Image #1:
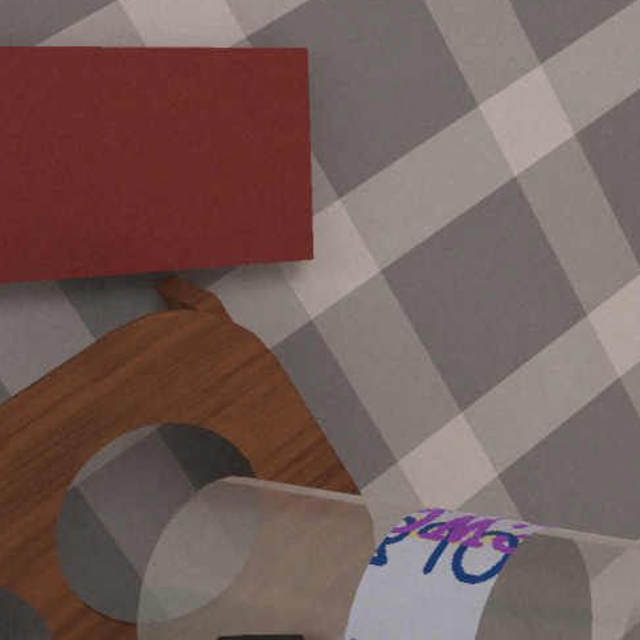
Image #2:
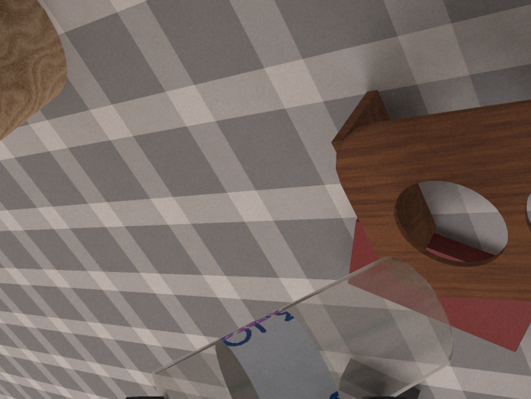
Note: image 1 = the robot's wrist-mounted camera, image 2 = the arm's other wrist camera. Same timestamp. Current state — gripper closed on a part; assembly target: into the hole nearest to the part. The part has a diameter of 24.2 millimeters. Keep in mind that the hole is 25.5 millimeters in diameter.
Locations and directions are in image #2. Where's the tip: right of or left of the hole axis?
Right
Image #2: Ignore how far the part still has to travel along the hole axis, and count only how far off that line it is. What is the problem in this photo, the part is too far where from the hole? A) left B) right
B
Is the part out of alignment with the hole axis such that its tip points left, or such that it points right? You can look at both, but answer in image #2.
Right
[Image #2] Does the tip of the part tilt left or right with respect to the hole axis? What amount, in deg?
Right, 32°
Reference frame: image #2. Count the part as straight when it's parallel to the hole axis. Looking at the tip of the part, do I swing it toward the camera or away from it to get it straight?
Away
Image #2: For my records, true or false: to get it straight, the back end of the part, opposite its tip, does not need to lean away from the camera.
True
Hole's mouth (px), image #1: (163, 525)
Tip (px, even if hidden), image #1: (214, 590)
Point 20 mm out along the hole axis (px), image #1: (209, 577)
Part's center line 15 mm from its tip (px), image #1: (328, 616)
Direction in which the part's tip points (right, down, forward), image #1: [-0.87, -0.04, 0.49]
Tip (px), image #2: (414, 310)
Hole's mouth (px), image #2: (448, 225)
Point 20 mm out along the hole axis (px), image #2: (418, 290)
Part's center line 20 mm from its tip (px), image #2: (331, 355)
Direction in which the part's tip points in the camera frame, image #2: [0.87, -0.37, 0.33]
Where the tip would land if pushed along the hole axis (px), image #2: (452, 227)
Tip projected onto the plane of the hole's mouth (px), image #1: (156, 524)
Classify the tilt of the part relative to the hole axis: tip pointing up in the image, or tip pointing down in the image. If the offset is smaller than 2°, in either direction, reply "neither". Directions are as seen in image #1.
neither
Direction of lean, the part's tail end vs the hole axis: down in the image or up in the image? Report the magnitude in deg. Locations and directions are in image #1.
Up, 1°
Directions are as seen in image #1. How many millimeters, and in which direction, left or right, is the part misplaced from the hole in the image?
1 mm, left
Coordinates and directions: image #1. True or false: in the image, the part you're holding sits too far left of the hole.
True
